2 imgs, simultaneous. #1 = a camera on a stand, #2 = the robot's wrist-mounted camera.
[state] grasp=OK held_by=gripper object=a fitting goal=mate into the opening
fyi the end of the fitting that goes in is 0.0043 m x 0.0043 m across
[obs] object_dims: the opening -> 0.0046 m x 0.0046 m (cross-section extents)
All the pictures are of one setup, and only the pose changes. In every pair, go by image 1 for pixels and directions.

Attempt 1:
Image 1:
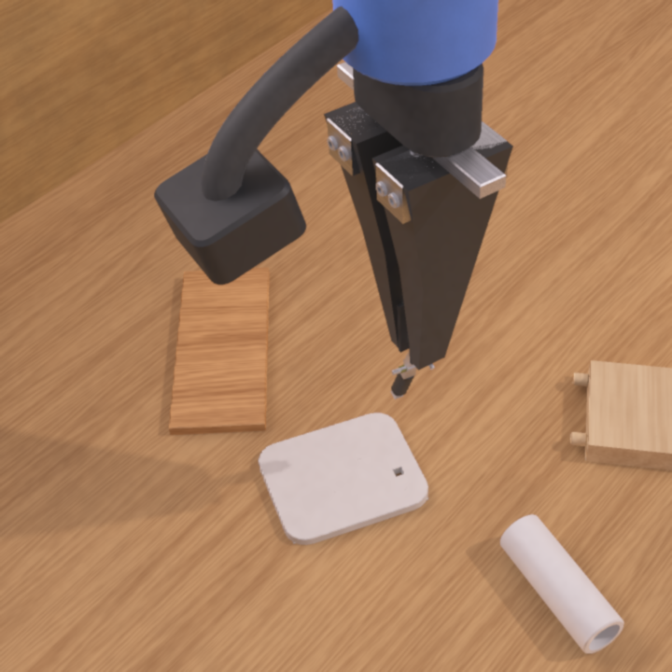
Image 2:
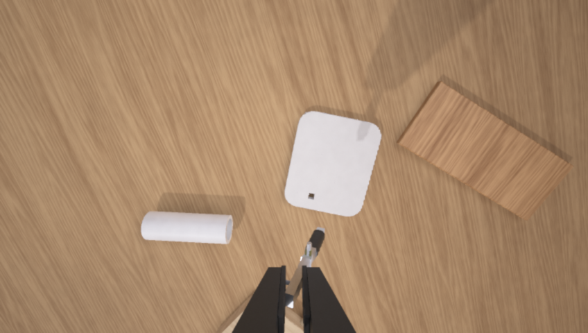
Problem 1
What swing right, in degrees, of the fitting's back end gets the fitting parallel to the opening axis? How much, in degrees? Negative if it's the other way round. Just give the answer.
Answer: -13
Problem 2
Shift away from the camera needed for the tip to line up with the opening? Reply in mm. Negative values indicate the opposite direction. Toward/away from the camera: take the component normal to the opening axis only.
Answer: -3.9
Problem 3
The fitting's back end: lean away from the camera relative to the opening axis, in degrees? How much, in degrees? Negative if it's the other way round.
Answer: -12
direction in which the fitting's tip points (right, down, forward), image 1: [-0.18, 0.51, 0.84]

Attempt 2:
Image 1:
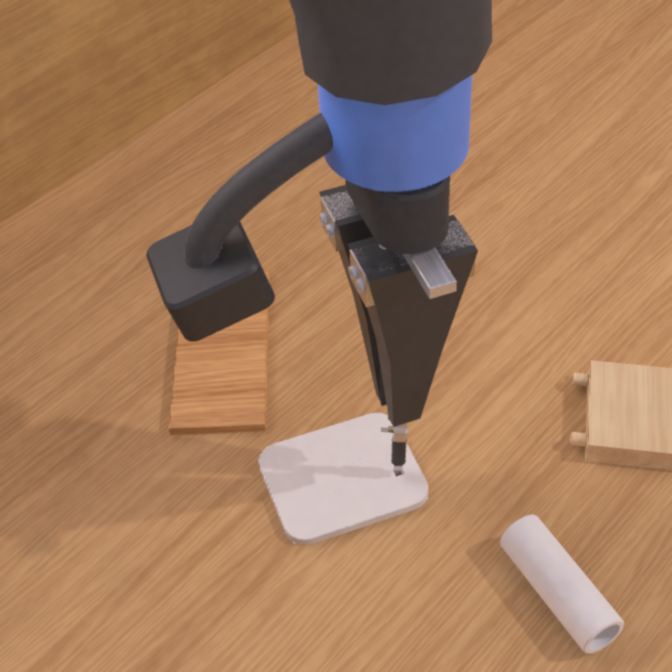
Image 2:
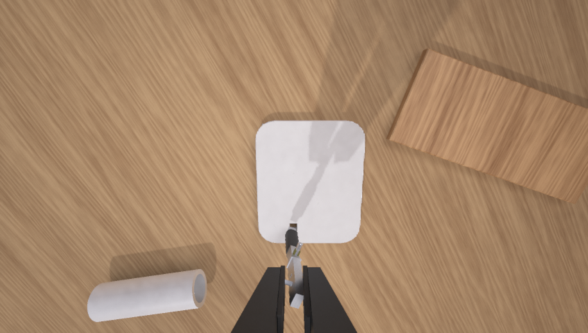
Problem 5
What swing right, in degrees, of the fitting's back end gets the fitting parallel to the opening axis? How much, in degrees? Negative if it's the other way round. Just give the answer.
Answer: -2
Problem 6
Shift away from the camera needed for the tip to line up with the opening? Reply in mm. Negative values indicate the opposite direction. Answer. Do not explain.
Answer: 1.5
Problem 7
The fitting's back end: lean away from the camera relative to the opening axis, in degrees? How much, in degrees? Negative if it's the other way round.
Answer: 4
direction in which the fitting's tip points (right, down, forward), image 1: [0.01, 0.74, 0.67]

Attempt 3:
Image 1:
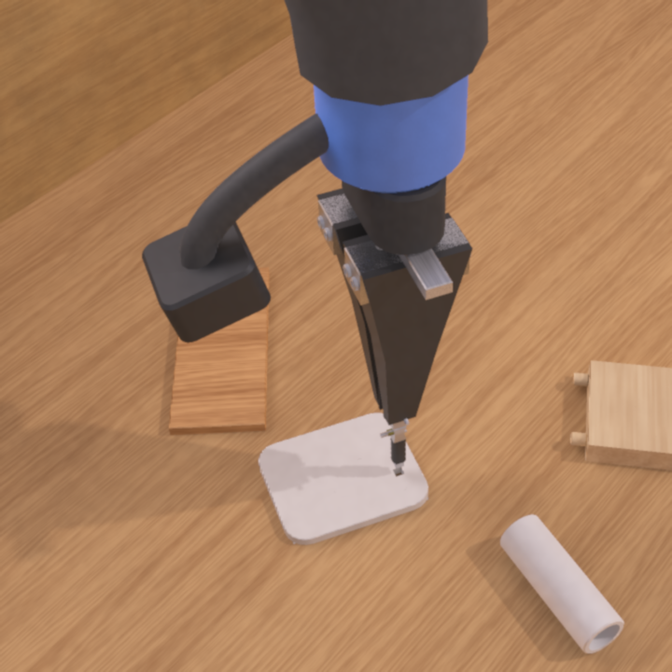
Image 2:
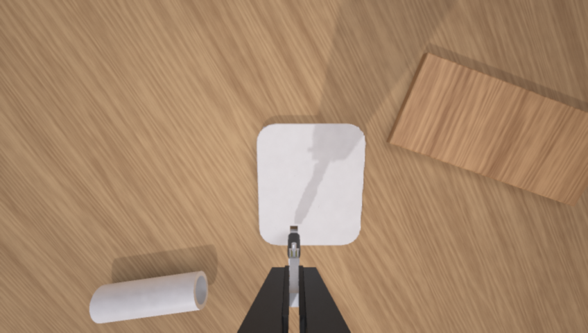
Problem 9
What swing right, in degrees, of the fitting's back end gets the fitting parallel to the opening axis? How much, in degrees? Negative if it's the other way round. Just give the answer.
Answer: 0
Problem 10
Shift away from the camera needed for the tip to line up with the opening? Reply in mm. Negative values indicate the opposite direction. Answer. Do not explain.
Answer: 0.0
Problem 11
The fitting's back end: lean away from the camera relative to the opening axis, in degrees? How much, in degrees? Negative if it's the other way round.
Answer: 0
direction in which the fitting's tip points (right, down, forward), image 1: [0.04, 0.69, 0.72]

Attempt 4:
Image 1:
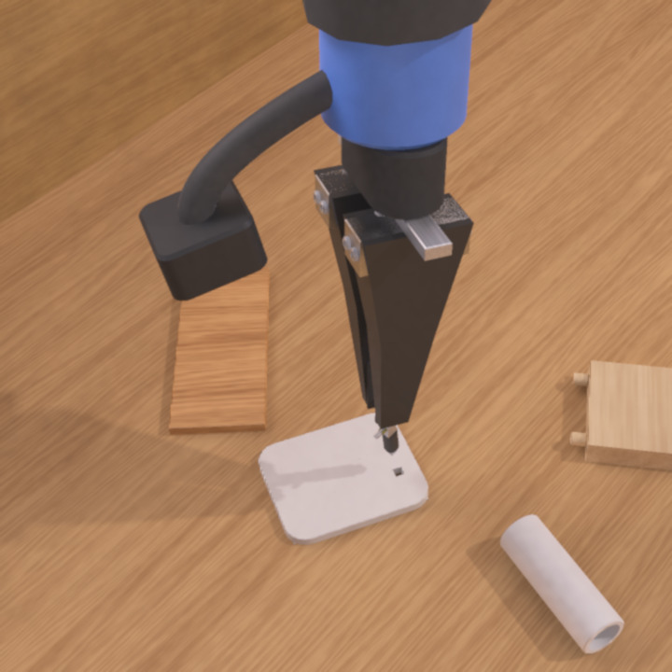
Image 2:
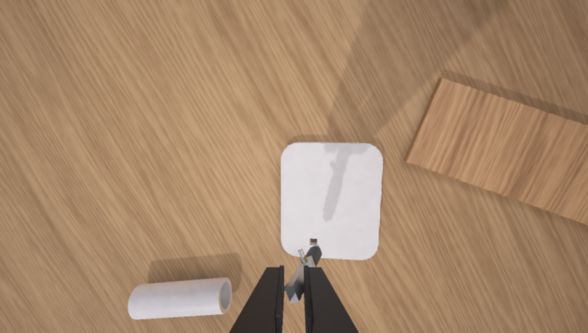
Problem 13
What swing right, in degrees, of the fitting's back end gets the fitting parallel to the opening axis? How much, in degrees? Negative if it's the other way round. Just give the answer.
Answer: 3
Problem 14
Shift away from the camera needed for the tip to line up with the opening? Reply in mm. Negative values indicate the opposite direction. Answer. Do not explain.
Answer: -1.7
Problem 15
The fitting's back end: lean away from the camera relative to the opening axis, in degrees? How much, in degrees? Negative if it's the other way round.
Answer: -11
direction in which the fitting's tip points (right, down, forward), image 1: [0.10, 0.54, 0.84]

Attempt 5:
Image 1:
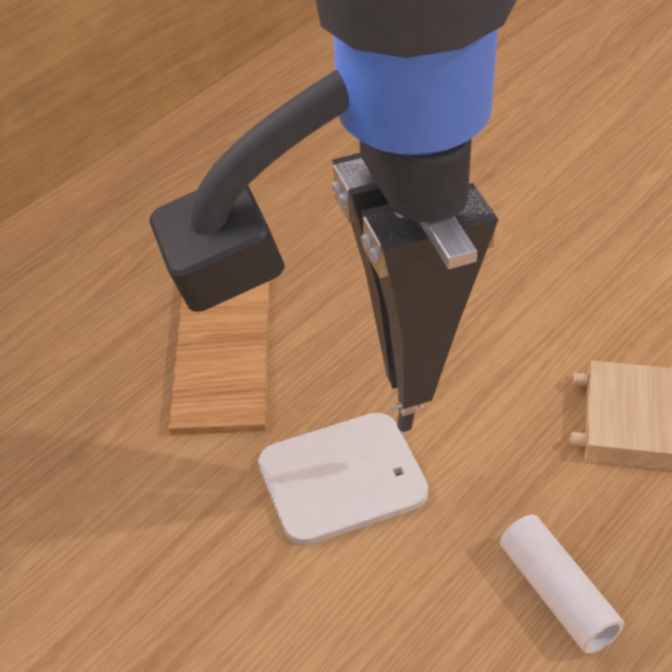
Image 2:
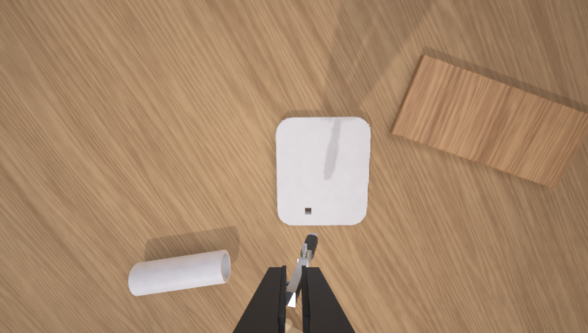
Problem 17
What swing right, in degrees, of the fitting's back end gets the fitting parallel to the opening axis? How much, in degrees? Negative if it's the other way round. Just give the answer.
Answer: -5
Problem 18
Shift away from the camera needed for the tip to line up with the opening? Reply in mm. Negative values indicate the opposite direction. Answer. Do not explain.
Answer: -2.9
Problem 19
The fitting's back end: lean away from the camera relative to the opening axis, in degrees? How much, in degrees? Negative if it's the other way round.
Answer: -13
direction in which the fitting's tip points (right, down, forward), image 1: [-0.03, 0.51, 0.86]

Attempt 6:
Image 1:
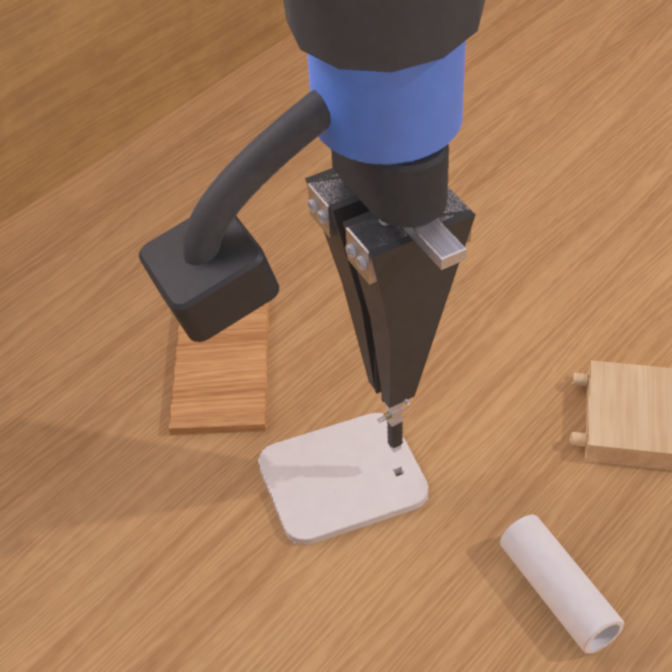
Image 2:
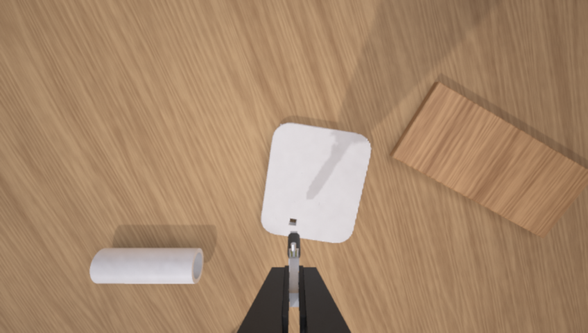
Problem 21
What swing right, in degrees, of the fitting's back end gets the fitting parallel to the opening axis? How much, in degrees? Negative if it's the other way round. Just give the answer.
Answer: 0
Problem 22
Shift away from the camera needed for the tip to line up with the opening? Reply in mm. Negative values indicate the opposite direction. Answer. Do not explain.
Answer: 0.1
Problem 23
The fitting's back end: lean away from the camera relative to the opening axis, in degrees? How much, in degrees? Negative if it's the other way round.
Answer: 0
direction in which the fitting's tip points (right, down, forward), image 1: [0.04, 0.69, 0.72]
